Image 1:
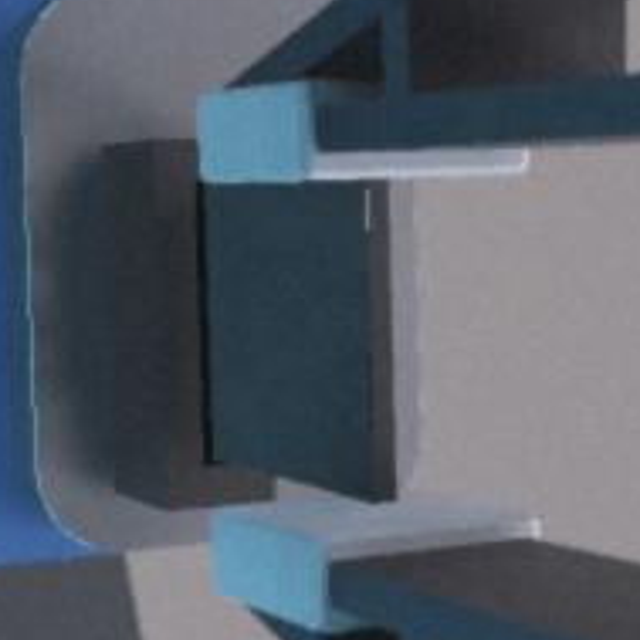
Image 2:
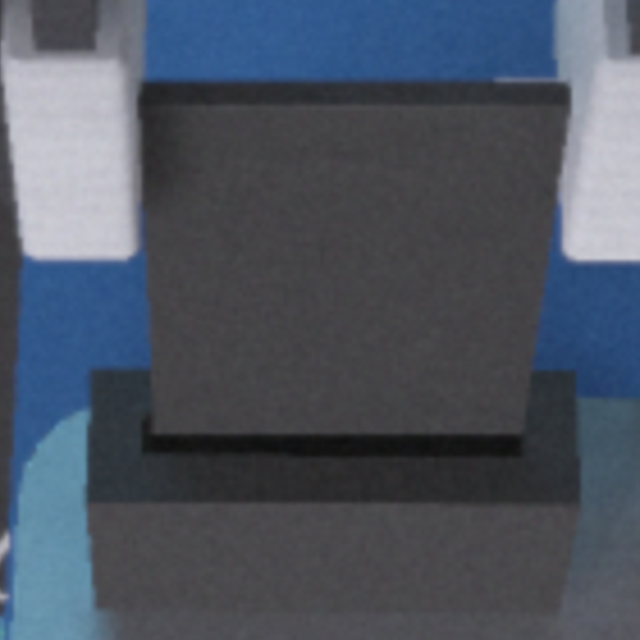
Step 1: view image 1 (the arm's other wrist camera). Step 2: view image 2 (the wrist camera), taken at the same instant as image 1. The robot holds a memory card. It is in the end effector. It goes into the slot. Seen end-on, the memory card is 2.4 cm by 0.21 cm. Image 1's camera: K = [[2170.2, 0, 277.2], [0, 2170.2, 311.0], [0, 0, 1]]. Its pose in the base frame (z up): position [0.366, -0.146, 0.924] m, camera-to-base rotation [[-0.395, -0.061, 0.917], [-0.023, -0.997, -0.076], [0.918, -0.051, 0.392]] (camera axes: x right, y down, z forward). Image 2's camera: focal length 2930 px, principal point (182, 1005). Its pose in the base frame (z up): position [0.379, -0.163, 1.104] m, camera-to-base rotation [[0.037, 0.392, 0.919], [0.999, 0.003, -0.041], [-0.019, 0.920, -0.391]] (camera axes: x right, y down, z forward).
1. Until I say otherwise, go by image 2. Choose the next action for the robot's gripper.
It's lined up and straight, so push it straight in.
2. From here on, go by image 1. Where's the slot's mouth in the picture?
(215, 323)
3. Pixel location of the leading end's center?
(219, 320)
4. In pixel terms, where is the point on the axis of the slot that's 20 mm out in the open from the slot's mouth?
(308, 335)
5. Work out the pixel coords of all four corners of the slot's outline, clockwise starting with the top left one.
(193, 180), (228, 179), (237, 464), (203, 467)
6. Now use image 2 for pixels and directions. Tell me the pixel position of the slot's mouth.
(332, 435)
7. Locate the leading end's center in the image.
(337, 422)
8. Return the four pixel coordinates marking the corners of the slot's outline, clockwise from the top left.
(143, 414), (522, 416), (524, 457), (141, 455)
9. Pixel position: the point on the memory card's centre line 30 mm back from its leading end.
(352, 116)
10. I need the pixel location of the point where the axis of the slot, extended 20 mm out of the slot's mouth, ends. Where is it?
(342, 244)
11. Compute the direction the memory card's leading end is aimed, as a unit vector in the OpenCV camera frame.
[0.02, 0.39, 0.92]
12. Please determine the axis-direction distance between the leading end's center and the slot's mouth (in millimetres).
1.3 mm
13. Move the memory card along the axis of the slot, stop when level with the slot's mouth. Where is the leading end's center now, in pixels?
(337, 433)
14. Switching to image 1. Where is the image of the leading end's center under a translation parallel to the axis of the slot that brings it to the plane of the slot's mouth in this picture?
(214, 320)
